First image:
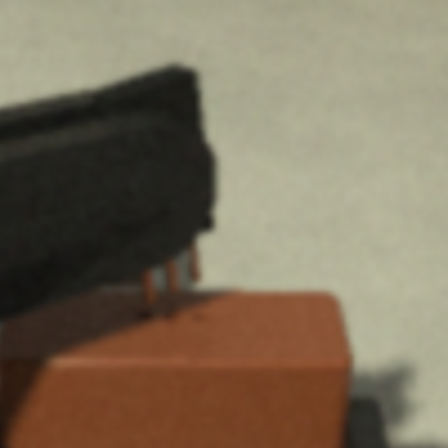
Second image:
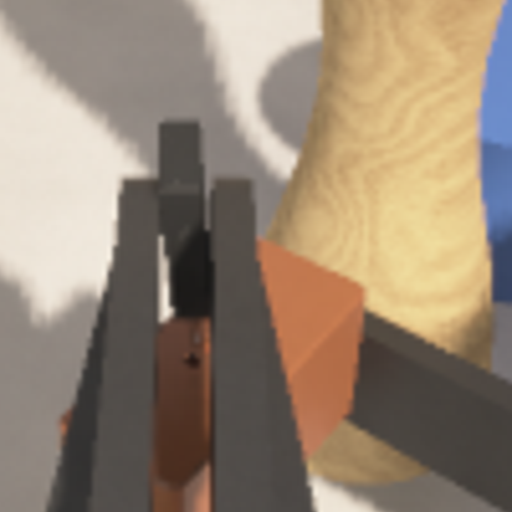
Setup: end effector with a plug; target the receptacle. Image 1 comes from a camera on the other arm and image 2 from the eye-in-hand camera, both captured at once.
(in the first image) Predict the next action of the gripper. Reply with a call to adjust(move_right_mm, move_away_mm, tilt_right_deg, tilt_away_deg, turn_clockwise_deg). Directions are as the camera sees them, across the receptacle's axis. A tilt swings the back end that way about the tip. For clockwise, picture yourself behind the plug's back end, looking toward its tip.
adjust(0.1, -2.4, 7, 0, 35)
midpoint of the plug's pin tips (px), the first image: (173, 291)
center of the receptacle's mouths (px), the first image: (173, 316)
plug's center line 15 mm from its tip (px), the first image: (158, 180)
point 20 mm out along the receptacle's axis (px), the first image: (174, 166)
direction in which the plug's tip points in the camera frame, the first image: [0.13, 0.81, 0.58]
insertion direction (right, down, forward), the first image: [0.01, 0.81, 0.59]
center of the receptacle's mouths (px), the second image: (210, 344)
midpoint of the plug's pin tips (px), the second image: (194, 323)
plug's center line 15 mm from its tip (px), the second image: (187, 237)
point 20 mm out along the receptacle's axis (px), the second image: (214, 217)
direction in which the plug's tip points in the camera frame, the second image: [0.11, 0.70, 0.71]
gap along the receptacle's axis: 2.2 mm
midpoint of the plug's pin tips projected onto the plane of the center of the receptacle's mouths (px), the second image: (194, 336)
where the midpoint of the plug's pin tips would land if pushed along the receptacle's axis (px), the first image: (172, 306)
